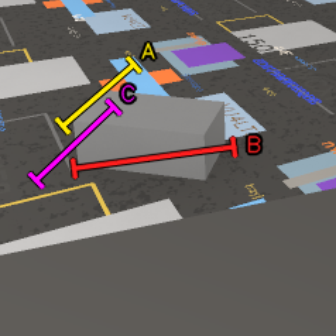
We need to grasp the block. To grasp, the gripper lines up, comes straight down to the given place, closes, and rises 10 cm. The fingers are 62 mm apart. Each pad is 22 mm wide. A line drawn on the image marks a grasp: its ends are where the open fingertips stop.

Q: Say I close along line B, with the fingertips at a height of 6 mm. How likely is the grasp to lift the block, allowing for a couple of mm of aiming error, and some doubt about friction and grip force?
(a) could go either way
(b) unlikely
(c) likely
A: b
